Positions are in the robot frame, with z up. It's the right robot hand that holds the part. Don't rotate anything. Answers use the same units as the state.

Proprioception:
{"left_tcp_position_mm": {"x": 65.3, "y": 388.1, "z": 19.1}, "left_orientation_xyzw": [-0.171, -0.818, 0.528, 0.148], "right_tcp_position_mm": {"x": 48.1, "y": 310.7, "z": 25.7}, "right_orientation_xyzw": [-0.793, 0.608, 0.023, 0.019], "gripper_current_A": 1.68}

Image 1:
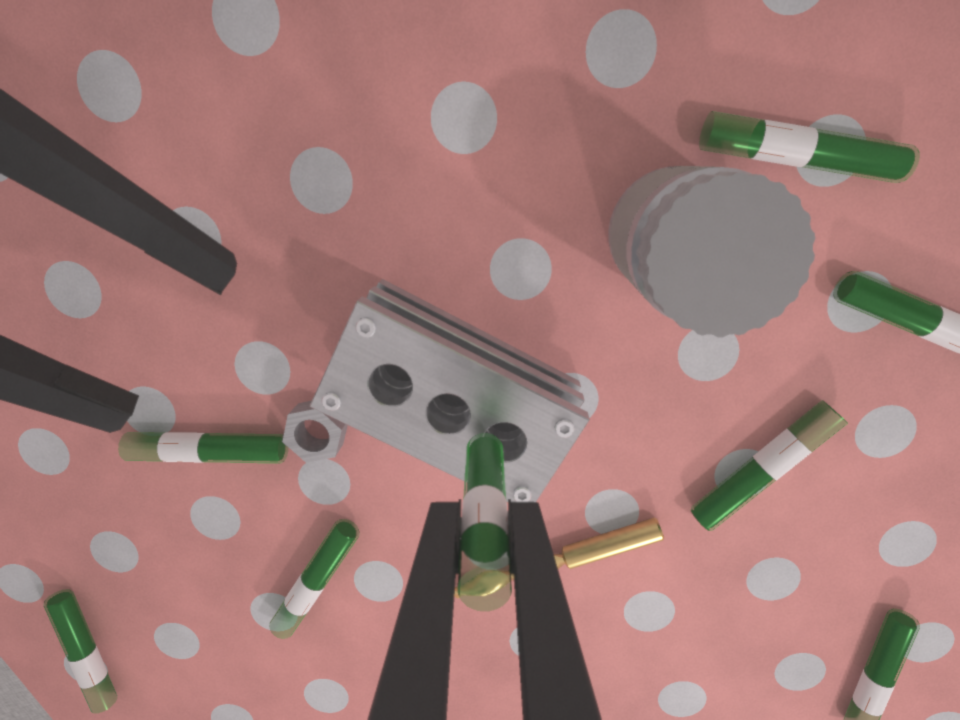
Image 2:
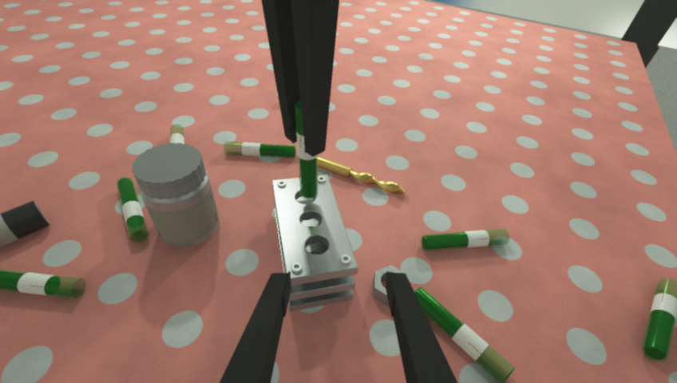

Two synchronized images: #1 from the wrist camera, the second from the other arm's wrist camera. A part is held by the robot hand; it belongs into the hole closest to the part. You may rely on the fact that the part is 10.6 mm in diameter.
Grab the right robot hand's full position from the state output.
{"x": 48.1, "y": 310.7, "z": 25.7}
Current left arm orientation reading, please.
[-0.171, -0.818, 0.528, 0.148]
